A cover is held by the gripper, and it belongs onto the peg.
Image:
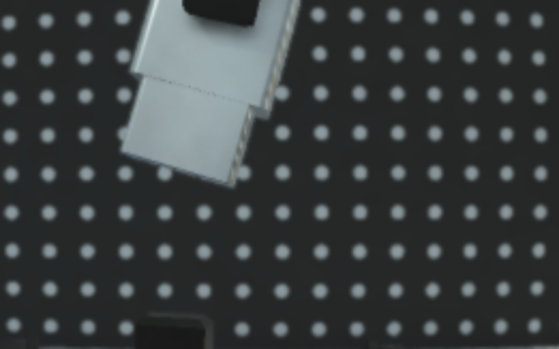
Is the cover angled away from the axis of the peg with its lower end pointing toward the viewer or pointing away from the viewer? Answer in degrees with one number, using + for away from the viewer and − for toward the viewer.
-3
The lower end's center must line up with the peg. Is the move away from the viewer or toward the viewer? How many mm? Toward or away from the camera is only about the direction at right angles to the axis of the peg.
Hard to tell from this view: probably between 6 mm toward and 5 mm away. A closer look or another angle would help.
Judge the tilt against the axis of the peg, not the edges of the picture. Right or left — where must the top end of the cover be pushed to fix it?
It must be pushed to the left.
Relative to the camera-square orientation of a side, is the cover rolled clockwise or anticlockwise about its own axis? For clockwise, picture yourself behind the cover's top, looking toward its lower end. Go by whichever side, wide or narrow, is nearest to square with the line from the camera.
clockwise
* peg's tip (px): [174, 315]
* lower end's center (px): [178, 170]
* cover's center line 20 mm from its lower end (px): [203, 85]
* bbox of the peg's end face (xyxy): [144, 311, 204, 318]
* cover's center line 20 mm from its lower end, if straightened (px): [177, 81]
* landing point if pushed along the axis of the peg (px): [178, 317]
